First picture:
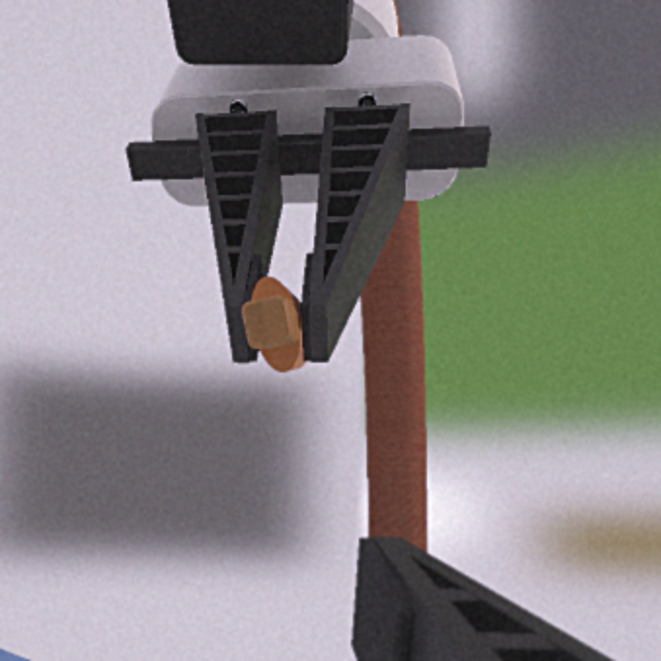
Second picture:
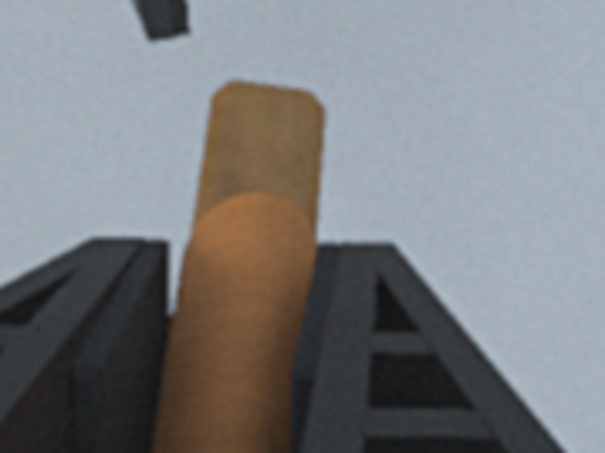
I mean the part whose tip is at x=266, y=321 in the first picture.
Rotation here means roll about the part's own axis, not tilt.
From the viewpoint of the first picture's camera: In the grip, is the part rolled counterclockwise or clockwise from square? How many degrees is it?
counterclockwise, 11.1°
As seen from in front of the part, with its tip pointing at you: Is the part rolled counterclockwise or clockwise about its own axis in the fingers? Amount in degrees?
counterclockwise, 11.1°
